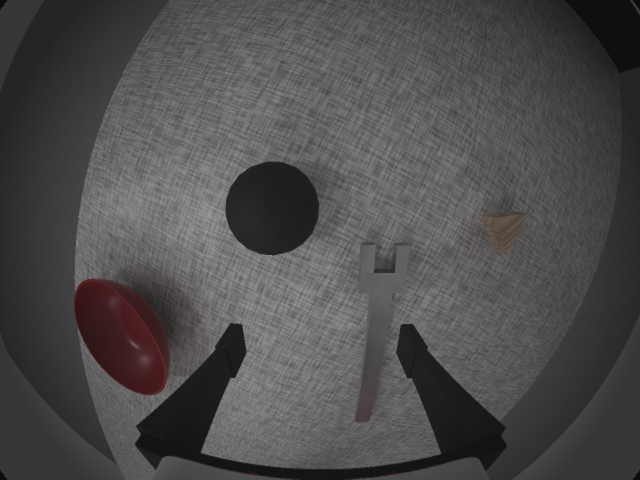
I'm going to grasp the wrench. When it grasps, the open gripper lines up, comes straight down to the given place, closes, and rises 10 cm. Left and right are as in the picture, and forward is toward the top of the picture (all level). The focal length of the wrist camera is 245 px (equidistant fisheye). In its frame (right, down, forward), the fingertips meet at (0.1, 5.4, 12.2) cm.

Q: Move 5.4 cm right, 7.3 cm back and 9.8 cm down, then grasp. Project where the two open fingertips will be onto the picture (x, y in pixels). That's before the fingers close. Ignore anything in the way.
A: (333, 346) and (412, 341)

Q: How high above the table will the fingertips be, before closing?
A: 0.7 cm

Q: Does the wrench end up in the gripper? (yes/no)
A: yes
